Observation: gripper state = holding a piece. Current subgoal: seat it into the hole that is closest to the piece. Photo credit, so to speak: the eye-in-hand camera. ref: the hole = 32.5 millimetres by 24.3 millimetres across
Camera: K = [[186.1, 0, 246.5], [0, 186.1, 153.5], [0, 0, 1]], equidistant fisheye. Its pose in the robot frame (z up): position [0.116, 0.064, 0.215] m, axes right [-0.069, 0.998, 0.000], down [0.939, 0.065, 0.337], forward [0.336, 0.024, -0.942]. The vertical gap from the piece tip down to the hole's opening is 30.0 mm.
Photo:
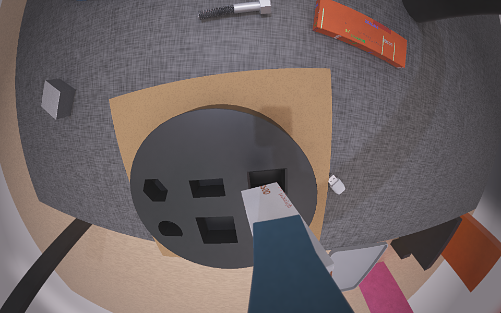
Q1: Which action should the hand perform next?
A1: Swing the piece's rear end 9° left and 3° away from the camera, pivoting on its tip. Roll it 5° clockwise, as seen from its rear end. Shift the piece 7.6 mm right and 6.5 mm away from the camera. Then guide it straight in.
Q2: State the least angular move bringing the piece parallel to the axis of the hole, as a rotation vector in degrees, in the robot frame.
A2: [8, 5, 0]
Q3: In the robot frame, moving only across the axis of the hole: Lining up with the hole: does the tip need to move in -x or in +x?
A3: +x
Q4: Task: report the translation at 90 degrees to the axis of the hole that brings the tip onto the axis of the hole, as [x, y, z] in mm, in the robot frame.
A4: [4.3, 9.0, 0.0]
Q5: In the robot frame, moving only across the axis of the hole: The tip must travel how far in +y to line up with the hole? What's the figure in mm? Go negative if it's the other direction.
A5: 9.0
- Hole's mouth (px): (267, 183)
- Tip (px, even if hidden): (260, 197)
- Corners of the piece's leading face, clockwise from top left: (241, 191), (275, 182), (278, 202), (246, 210)
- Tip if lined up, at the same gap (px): (271, 202)
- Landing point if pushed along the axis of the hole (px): (258, 179)
